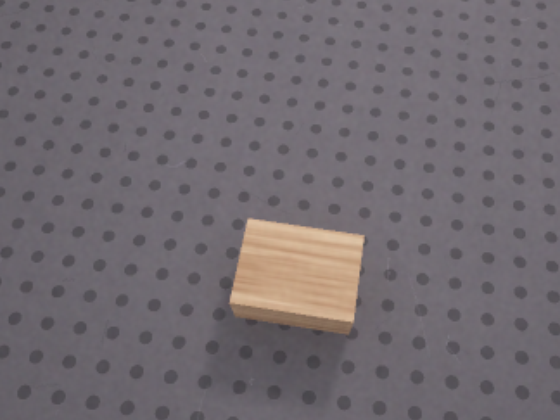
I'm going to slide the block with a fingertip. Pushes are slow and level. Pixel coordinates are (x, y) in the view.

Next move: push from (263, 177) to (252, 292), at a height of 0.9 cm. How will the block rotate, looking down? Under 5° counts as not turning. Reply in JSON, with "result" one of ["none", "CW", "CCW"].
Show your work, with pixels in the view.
In the view, it goes mostly down.
The center of mass is at (298, 276).
The push's line passes left of the center of mass.
Pushing down, left of the center of mass, turns it counterclockwise.
Answer: {"result": "CCW"}
